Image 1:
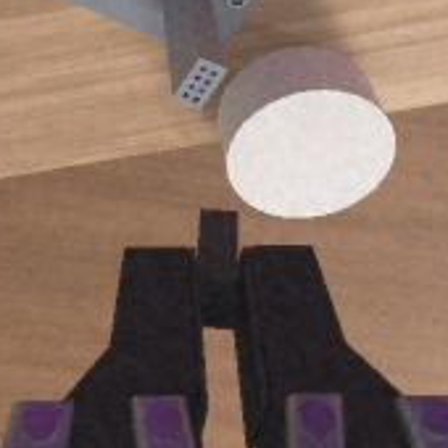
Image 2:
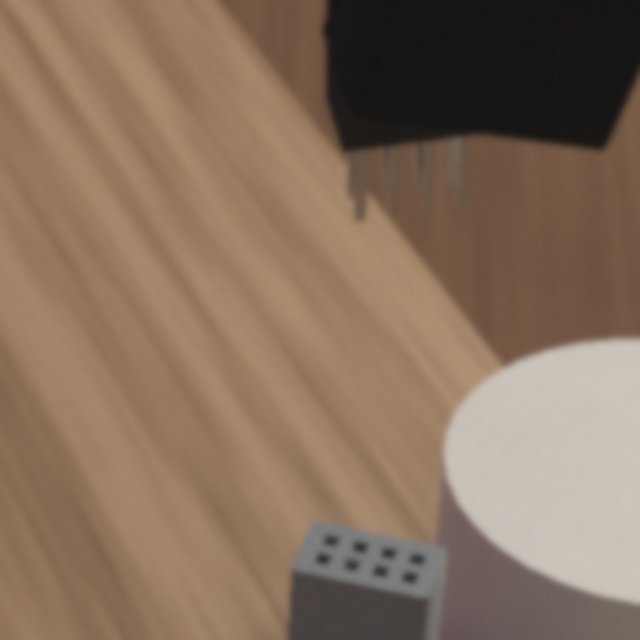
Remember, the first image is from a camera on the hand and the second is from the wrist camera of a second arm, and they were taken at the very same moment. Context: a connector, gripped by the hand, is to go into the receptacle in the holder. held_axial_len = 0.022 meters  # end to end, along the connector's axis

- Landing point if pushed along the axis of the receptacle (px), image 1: [197, 87]
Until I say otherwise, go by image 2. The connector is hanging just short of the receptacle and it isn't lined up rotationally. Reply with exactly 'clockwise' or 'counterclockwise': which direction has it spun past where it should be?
counterclockwise
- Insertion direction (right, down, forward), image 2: [-0.02, 0.69, 0.72]
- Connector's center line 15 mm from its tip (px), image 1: [216, 268]
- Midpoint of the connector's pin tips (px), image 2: [406, 200]
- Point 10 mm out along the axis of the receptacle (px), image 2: [376, 463]
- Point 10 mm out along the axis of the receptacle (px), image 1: [204, 113]
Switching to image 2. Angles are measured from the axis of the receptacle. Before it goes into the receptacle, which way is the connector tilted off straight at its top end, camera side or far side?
Camera side
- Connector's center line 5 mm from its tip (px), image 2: [409, 145]
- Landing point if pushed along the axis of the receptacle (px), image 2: [378, 561]
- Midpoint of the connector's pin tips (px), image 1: [217, 204]
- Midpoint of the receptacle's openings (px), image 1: [199, 84]
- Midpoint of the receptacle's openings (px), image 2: [369, 558]
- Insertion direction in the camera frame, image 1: [-0.03, -0.55, 0.84]
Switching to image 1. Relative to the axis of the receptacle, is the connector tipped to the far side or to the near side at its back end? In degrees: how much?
5 deg to the near side
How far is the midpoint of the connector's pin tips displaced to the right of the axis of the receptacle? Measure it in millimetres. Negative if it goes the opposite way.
-0.5
